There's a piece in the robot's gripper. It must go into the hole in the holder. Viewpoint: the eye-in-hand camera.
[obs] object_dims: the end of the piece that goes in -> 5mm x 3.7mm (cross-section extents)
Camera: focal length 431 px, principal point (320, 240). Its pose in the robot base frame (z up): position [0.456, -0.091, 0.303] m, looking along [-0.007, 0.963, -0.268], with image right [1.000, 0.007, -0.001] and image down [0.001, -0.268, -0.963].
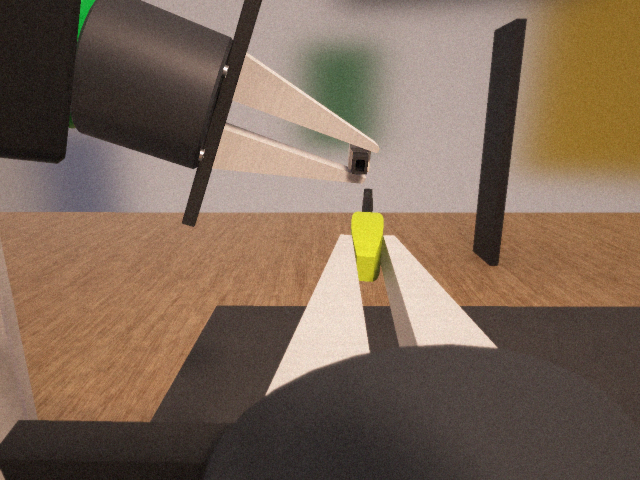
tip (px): (367, 194)
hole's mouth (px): (360, 165)
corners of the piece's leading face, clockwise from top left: (364, 188), (372, 188), (371, 200), (363, 199)
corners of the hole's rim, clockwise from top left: (356, 159), (365, 159), (364, 171), (355, 171)
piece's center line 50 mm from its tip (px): (366, 234)
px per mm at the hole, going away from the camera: 2.1
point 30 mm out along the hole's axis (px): (363, 189)
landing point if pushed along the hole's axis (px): (366, 181)

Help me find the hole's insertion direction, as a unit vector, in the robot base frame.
[0.04, 0.98, 0.21]

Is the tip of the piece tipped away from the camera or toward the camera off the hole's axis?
away

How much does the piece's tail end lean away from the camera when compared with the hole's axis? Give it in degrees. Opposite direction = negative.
-7

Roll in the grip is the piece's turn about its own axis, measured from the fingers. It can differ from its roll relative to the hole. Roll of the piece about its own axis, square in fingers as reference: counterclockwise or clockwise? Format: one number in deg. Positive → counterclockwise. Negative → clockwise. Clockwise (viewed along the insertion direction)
0

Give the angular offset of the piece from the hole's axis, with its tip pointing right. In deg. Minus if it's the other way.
+3

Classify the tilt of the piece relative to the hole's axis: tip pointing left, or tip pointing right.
right

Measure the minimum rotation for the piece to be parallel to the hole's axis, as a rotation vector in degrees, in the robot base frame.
[7, -1, 4]

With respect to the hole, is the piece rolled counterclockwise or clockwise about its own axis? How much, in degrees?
counterclockwise, 2°

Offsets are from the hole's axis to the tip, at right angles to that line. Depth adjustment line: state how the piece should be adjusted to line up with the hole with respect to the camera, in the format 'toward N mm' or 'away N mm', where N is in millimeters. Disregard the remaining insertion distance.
toward 8.1 mm

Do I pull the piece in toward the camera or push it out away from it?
Pull it in toward the camera, 8.1 mm.

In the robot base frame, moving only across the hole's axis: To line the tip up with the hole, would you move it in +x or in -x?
-x

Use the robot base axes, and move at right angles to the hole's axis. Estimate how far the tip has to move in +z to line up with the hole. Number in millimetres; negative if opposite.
+7.5
